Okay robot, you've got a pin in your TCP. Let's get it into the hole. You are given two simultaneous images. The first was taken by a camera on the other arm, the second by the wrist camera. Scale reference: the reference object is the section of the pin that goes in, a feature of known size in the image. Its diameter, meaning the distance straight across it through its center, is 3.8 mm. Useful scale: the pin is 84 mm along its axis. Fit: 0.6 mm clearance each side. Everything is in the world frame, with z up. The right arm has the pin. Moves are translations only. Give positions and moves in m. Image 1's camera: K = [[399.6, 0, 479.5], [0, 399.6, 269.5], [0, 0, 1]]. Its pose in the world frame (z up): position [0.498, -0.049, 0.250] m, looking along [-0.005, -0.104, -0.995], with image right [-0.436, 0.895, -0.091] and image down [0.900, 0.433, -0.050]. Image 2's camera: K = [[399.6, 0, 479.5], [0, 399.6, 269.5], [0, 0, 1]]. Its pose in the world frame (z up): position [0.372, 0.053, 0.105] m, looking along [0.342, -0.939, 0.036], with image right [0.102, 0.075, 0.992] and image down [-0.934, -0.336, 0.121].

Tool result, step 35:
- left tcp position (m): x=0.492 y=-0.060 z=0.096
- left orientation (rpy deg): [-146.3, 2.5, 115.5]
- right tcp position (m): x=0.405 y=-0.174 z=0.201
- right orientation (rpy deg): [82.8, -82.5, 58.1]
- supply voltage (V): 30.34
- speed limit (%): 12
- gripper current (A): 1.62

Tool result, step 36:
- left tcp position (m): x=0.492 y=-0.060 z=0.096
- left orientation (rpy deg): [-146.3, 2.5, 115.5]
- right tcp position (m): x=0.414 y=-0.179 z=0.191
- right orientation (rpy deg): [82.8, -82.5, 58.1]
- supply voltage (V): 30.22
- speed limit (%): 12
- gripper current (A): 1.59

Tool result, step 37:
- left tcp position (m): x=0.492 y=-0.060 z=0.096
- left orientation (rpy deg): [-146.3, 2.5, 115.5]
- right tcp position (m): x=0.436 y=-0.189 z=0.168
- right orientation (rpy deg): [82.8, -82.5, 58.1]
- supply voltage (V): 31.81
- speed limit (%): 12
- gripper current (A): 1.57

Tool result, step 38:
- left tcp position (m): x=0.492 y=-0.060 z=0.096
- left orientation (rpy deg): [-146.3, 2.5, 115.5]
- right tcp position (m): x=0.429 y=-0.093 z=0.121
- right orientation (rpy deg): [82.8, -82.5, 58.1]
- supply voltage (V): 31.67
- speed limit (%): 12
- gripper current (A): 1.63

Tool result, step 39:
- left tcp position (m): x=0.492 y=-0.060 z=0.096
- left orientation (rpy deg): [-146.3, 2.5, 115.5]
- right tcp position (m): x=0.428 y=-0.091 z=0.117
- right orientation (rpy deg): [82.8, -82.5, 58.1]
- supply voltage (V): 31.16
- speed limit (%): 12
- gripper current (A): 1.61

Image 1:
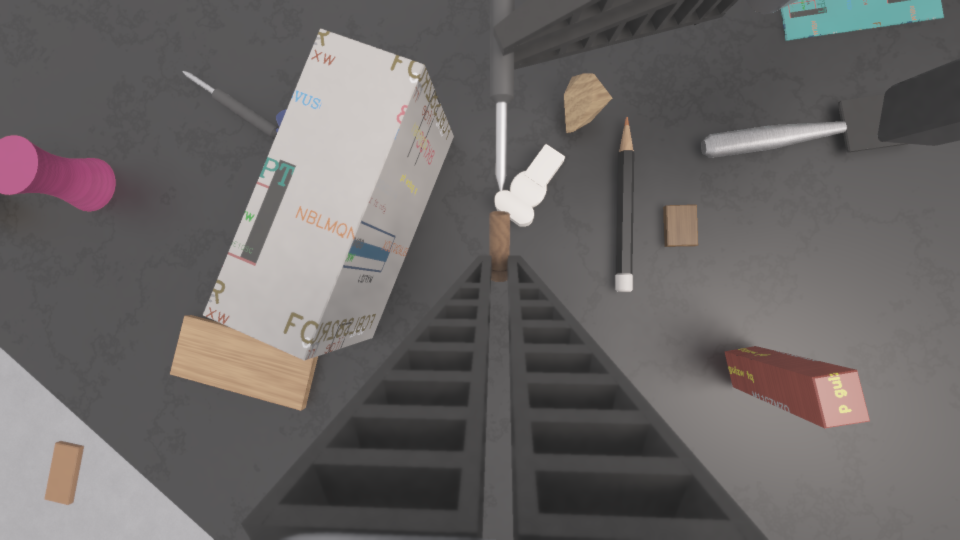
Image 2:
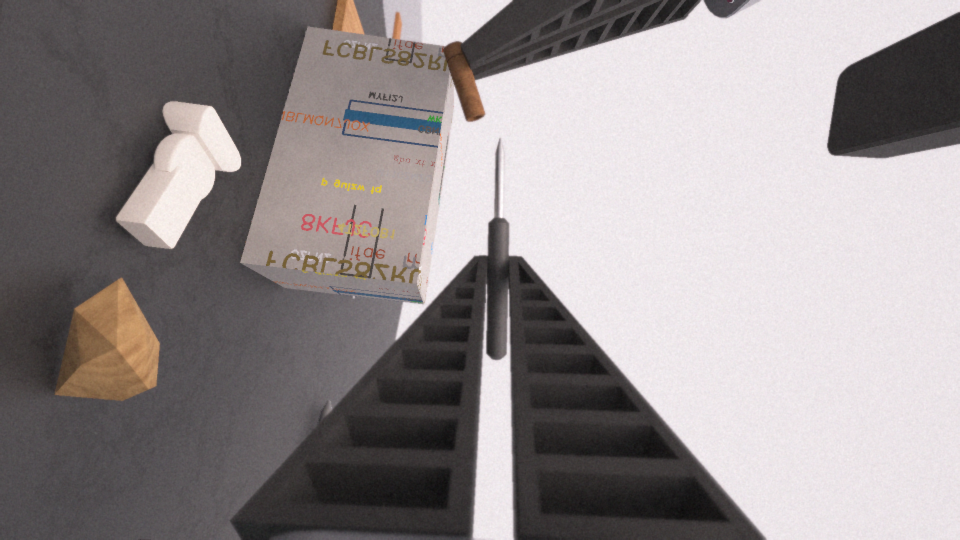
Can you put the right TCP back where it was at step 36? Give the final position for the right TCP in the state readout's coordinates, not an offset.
x=0.414 y=-0.179 z=0.191
